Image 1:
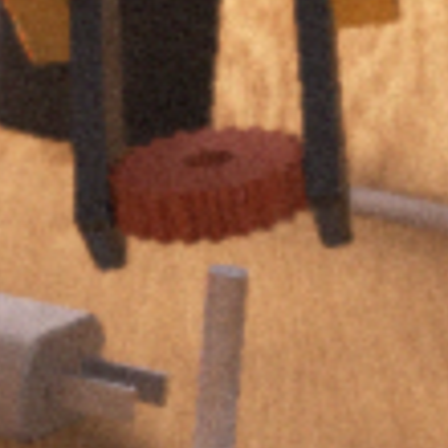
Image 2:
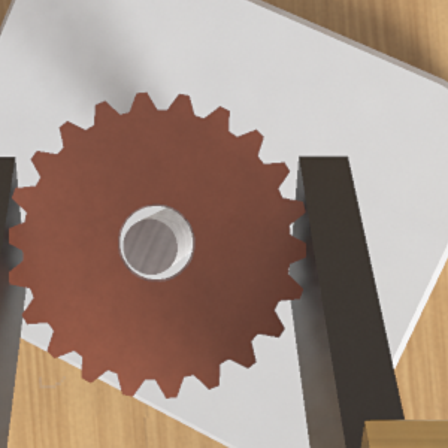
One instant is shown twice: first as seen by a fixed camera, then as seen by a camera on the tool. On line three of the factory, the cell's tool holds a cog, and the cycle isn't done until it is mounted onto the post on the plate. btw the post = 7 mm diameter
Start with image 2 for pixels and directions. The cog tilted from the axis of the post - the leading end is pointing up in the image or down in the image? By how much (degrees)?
down, 7 degrees
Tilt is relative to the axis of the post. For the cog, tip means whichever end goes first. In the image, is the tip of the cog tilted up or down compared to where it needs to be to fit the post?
down
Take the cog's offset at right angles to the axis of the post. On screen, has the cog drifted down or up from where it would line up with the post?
Up
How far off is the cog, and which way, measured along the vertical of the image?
2 mm toward the top
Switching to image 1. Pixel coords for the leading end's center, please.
(214, 209)
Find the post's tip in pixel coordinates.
(228, 270)
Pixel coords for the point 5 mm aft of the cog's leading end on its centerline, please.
(210, 180)
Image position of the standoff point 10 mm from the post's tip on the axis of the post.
(233, 210)
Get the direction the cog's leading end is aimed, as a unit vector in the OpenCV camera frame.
[0.13, 0.98, 0.16]
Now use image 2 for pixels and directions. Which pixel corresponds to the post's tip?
(150, 246)
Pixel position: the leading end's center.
(156, 242)
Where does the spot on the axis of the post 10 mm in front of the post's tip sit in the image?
(132, 257)
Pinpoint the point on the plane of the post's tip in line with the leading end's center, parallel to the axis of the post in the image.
(173, 232)
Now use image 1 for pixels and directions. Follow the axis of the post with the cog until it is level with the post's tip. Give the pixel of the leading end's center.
(209, 271)
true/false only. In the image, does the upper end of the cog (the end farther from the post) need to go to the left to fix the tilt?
false
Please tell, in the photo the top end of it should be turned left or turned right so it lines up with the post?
right
